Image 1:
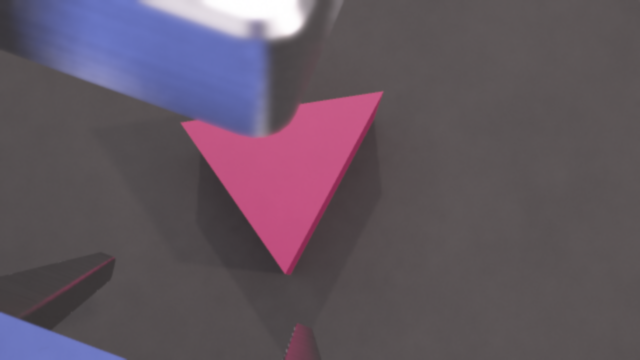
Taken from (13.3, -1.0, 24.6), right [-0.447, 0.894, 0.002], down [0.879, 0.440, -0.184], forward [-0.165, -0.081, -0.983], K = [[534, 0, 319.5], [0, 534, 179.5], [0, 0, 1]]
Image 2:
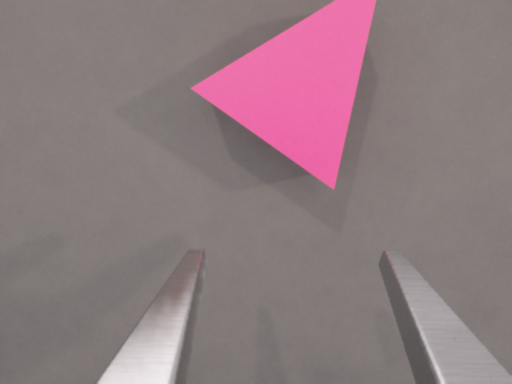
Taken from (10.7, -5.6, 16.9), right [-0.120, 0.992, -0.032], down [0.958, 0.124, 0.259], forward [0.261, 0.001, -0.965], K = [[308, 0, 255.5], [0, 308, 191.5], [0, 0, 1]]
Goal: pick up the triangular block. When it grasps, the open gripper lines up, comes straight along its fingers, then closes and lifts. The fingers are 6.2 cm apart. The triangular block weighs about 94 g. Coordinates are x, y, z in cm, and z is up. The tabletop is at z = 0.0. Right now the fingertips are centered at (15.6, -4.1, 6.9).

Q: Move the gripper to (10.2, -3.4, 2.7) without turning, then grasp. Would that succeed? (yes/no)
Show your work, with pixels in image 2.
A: Open fingertips: (248, 104) and (388, 103)
Their height above the table: 2.7 cm
Way in: a finger hits the triangular block at (245, 126).
Answer: no
